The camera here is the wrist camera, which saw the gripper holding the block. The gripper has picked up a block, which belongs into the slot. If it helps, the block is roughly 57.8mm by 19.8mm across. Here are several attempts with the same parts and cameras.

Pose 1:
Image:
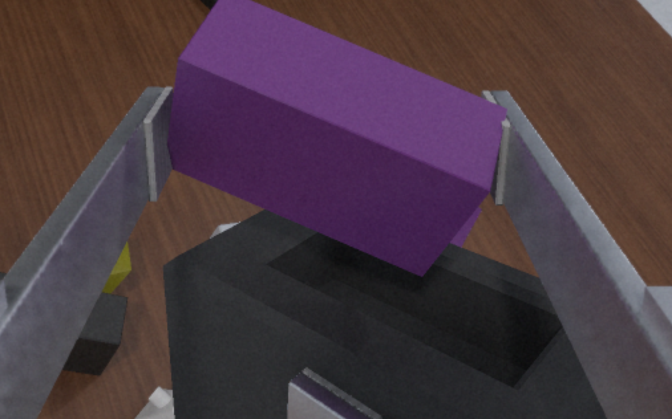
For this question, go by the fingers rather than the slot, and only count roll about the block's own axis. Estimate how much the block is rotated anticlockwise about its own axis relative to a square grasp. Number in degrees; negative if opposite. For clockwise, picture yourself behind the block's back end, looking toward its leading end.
-18
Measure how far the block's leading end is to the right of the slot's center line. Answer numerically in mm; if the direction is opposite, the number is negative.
-22.3
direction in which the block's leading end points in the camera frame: [-0.24, 0.63, 0.74]

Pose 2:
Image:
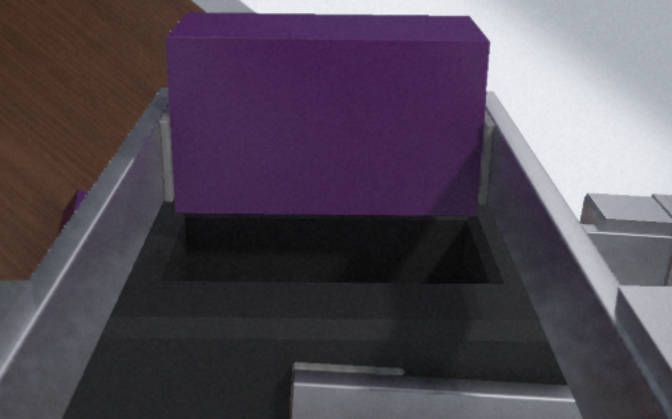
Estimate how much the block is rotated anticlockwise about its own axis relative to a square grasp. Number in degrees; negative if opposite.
0
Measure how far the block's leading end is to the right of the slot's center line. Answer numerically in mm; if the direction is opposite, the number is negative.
0.0
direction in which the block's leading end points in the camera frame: [-0.01, 0.95, 0.30]

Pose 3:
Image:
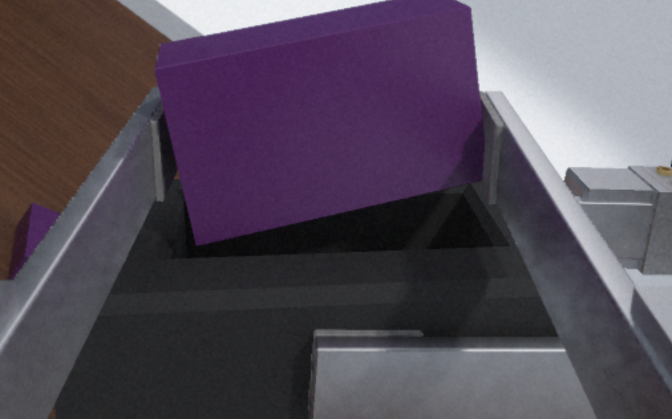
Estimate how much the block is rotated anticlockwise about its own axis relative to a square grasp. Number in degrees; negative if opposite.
10
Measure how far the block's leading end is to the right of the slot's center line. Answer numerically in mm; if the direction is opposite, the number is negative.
1.3
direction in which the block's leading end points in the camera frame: [0.16, 0.95, 0.29]

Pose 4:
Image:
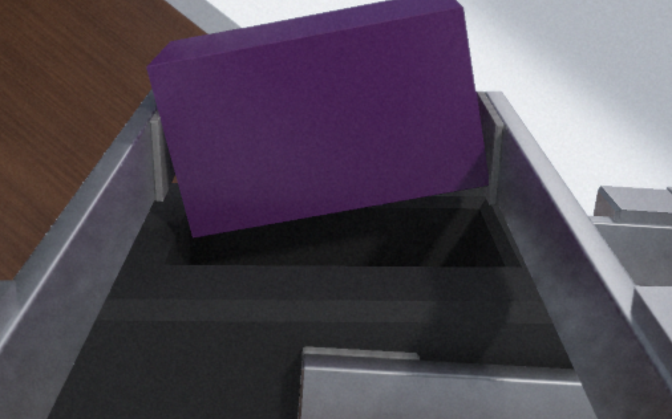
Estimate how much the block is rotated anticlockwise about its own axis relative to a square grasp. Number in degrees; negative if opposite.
0
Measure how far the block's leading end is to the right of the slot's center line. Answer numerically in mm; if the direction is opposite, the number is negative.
0.8
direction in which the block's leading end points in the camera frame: [0.19, 0.95, 0.26]

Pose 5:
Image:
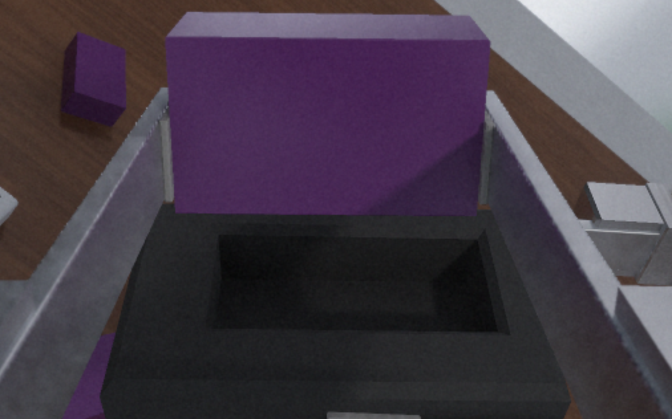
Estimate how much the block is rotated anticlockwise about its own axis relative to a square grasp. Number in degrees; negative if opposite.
0
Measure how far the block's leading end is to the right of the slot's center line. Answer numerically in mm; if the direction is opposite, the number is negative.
-6.7
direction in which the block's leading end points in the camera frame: [-0.01, 0.95, 0.30]

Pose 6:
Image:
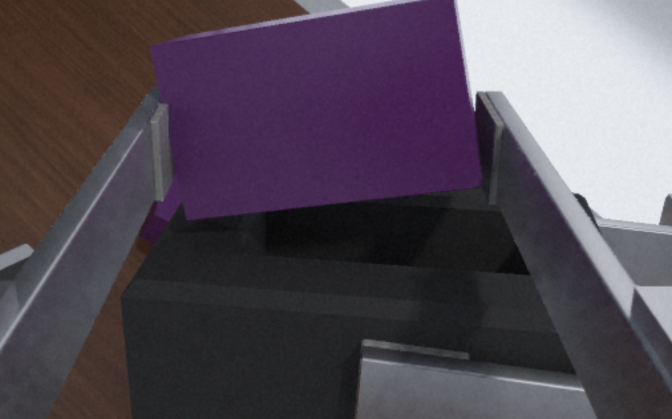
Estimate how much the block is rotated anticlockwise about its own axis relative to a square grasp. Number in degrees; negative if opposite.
-11
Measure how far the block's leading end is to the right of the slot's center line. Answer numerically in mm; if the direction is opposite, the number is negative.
-12.9
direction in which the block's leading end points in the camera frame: [0.18, 0.98, 0.13]
